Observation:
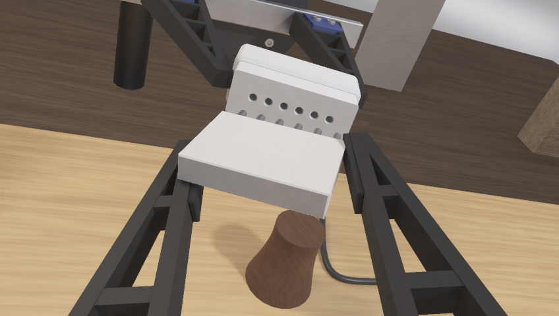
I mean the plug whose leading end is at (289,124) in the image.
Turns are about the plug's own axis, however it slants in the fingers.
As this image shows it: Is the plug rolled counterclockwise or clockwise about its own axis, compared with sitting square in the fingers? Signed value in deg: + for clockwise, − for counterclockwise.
10.2
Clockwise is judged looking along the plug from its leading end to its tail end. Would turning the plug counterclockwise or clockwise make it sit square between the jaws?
Clockwise
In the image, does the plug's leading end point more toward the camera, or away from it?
Away
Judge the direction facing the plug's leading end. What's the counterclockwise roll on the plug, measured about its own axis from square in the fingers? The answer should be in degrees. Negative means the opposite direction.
10.2
